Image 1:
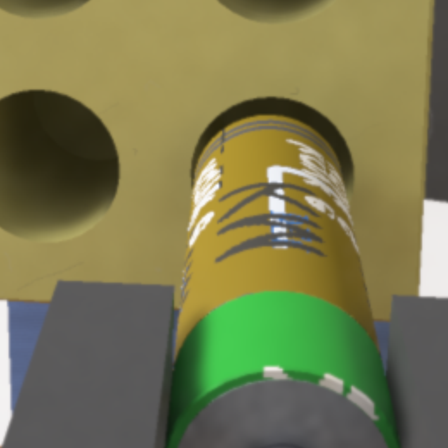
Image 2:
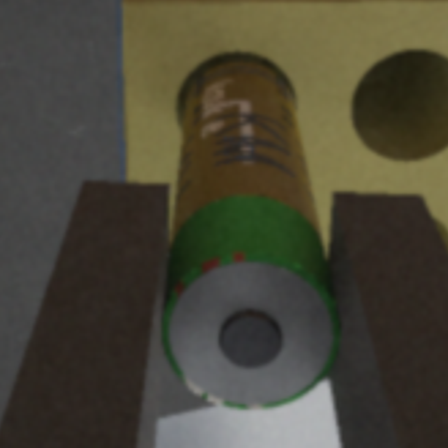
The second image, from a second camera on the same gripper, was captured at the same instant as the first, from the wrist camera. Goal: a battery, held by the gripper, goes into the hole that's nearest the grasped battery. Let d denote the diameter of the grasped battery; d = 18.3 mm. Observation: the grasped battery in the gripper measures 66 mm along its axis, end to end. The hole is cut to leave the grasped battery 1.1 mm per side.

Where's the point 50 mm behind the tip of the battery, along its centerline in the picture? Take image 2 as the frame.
(246, 262)
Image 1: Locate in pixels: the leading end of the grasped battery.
(267, 185)
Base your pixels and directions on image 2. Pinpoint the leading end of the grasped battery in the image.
(239, 114)
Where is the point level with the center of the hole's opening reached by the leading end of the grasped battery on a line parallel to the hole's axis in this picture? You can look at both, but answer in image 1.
(269, 178)
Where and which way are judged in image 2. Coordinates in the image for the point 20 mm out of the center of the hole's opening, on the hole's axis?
(248, 159)
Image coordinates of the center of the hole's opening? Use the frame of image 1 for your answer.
(271, 176)
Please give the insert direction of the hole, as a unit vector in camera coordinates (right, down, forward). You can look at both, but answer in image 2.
[-0.01, -0.32, 0.95]
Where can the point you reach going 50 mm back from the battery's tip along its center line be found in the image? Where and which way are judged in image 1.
(277, 381)
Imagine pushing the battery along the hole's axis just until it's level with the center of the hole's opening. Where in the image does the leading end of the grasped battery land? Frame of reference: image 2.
(238, 107)
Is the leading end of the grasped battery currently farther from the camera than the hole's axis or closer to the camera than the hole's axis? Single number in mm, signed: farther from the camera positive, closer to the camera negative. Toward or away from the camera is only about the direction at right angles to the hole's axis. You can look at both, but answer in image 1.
0
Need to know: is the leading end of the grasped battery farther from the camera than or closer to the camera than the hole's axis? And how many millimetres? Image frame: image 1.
0 mm
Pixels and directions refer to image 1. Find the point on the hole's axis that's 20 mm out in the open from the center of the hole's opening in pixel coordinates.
(261, 228)
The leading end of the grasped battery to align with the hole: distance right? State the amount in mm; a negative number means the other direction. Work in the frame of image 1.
0
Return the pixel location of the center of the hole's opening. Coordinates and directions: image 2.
(236, 108)
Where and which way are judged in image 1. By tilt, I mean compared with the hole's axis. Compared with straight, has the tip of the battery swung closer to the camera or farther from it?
closer
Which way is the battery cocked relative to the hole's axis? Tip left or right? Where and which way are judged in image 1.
left
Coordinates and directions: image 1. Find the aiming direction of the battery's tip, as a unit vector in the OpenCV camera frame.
[0.07, -0.28, 0.96]
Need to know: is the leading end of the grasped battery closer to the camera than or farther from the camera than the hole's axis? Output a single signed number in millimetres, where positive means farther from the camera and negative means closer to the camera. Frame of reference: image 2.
0
